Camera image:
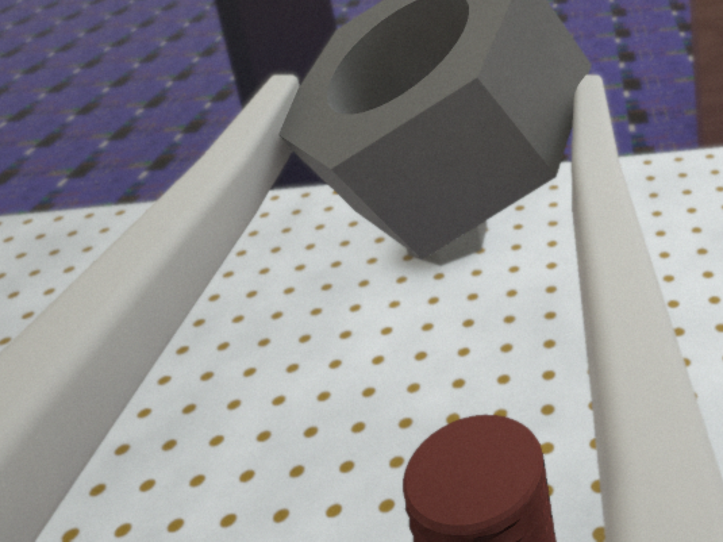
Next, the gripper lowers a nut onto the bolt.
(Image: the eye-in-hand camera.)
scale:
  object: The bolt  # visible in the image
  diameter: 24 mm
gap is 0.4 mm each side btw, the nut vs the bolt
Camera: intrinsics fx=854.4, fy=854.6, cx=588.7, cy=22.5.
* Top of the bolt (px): (472,465)
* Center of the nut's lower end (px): (473,140)
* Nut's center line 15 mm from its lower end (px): (418,75)
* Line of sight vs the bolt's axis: 44 degrees
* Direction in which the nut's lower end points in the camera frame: [0.48, 0.71, 0.51]
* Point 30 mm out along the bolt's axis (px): (445,315)
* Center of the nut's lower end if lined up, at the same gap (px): (422,189)
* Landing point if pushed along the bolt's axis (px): (514,399)

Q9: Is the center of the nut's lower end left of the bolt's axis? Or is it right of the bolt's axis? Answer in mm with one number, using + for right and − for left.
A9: 9

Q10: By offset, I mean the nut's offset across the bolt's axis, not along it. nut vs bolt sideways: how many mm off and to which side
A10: 9 mm, right

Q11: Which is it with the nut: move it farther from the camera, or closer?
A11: Move it closer to the camera, 12 mm.

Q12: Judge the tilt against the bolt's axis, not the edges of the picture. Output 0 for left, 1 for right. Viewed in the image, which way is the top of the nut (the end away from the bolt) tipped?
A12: 0

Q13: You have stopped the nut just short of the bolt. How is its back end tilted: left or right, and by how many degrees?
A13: Left, 26°

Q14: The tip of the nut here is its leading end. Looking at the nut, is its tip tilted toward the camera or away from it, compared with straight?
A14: away
